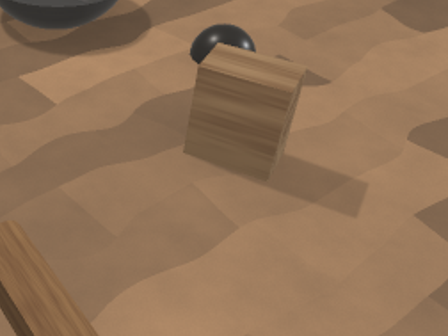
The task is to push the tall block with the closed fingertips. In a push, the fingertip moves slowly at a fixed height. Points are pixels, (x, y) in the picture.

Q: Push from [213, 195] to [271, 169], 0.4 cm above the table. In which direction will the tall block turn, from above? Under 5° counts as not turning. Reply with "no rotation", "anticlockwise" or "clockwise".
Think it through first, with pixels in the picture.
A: In the picture, it goes mostly right.
The center of mass is at [242, 111]. Projected to the push's height, it's at [234, 147].
The push's line passes below the center of mass.
Pushing right, below the center of mass, turns it counterclockwise.
Answer: anticlockwise
